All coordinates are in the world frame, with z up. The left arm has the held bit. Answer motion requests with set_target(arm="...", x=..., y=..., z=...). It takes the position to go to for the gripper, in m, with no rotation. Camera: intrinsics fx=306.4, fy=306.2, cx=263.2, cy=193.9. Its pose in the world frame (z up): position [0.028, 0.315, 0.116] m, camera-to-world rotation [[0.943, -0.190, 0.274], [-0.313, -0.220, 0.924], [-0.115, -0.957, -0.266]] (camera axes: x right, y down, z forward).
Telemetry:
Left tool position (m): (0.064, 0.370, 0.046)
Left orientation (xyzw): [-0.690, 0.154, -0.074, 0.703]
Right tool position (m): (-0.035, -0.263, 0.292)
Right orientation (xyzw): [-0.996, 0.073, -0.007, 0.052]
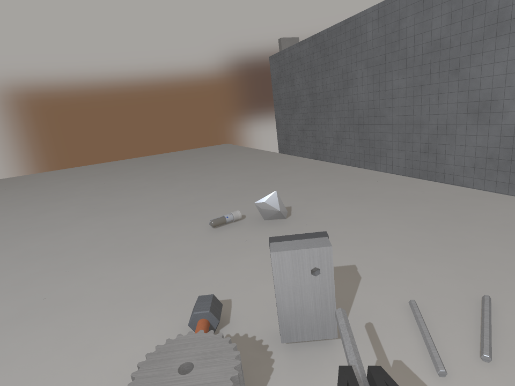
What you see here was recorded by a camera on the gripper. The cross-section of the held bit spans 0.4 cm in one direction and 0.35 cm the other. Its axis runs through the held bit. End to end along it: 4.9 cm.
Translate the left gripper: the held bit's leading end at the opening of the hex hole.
set_target(arm="left", x=0.072, y=0.403, z=0.043)
